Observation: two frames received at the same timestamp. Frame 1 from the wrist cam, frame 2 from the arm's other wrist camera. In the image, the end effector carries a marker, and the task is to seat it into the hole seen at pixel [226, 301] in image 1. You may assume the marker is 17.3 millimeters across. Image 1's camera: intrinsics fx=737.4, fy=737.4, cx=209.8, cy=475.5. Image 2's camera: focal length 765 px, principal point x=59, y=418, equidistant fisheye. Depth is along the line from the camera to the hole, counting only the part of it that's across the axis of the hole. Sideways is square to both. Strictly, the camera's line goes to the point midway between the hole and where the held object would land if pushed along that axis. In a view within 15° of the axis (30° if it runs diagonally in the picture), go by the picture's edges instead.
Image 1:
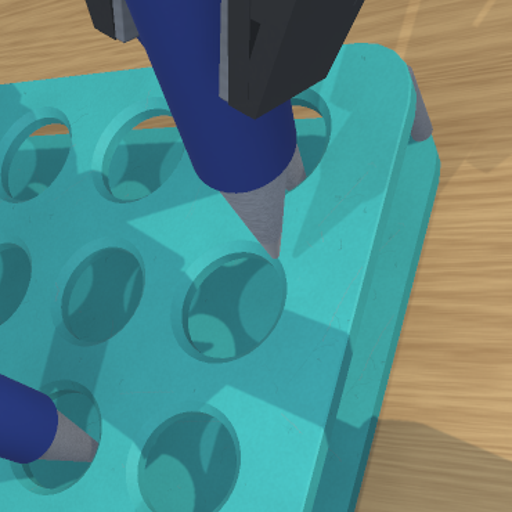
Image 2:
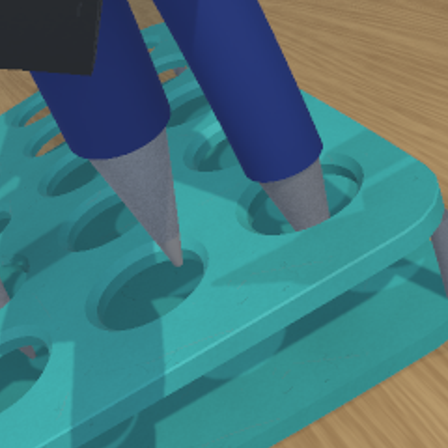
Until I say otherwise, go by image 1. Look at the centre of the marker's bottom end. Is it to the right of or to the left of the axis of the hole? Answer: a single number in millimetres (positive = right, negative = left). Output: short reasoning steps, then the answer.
Leading end at x=275, y=255, hole at x=226, y=301
Gap along the axis ≈ 8.0 mm
Pushed straight in, it lands at x=290, y=272
Its miss has a component of 65.7 px right
Scale that way ≈ 4.74 px/mm
Offset = 65.7 / 4.74 = 13.9 mm
Answer: 13.9
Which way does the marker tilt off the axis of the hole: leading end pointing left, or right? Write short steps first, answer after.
Leading end at x=275, y=255
50 mm back along its center line: x=220, y=68
If it were straight, that would be at x=138, y=96
The difference has a component of 76.6 px right
At about 7.44 px/mm, that's 76.6 / 7.44 = 10.3 mm
Its tail end leans asin(10.3 / 50) = 12° that way, so its leading end points left
Answer: left
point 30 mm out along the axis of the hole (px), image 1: x=153, y=235
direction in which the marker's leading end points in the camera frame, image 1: [0.24, 0.24, 0.94]
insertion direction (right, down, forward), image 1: [0.47, 0.20, 0.86]
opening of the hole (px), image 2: x=145, y=281
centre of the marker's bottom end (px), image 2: x=178, y=263
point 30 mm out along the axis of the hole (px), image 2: x=72, y=167
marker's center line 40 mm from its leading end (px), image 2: x=104, y=93
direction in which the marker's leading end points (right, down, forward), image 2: [0.38, 0.51, 0.77]
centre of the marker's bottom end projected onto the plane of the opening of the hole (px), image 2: x=196, y=293
